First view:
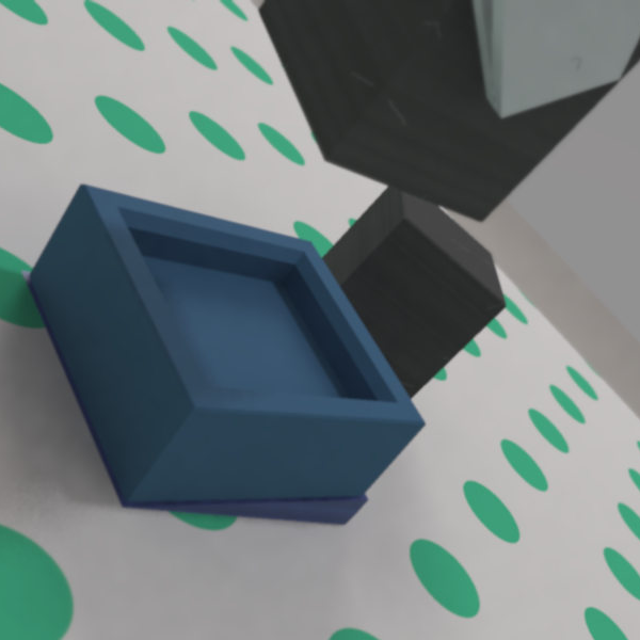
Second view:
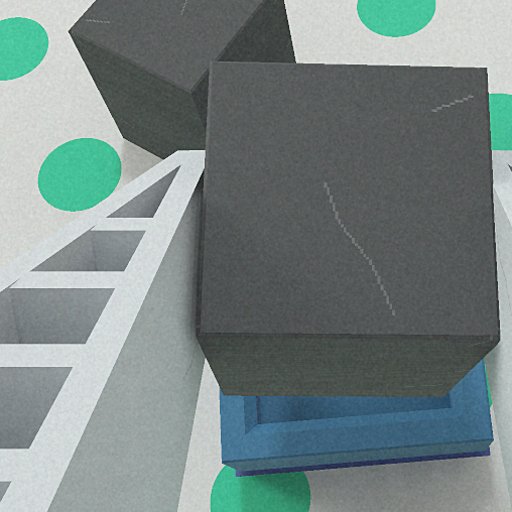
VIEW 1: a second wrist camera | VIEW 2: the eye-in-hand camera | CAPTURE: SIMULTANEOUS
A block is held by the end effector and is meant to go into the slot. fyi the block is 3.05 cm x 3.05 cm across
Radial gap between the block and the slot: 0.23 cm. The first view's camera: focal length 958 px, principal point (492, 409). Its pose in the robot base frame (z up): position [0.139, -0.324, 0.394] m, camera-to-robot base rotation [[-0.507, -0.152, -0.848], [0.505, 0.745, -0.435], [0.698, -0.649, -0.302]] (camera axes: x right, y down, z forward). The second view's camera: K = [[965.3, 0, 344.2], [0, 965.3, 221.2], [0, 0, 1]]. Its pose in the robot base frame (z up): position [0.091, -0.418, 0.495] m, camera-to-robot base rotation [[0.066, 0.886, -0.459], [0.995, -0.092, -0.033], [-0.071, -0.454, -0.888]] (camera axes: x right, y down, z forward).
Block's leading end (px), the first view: (372, 121)
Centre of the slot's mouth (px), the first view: (263, 308)
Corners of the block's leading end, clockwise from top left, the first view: (259, 15), (409, 91), (477, 221), (324, 161)
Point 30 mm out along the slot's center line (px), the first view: (364, 169)
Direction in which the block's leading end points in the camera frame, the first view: [-0.66, 0.58, 0.48]
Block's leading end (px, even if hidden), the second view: (334, 290)
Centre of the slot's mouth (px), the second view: (346, 318)
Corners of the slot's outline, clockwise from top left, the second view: (247, 235), (432, 218), (453, 406), (255, 423)
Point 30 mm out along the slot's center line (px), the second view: (334, 274)
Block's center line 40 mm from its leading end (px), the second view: (349, 195)
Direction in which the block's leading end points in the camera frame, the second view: [-0.05, 0.32, 0.95]
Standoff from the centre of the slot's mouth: 38 mm
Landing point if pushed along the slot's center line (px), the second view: (349, 342)
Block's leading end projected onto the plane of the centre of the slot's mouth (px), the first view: (242, 305)
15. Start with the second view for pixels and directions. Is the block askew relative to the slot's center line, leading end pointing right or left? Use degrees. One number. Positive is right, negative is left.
-6
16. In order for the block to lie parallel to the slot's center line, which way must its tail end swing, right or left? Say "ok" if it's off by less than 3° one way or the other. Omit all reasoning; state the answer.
Left
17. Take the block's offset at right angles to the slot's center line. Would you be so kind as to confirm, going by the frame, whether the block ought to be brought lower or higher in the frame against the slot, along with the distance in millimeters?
Higher, 4 mm
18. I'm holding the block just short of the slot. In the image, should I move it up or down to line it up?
up
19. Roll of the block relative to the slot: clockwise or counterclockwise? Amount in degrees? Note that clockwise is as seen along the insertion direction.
Clockwise, 4°
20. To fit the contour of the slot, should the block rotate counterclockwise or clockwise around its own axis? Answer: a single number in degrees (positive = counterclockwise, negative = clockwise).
4
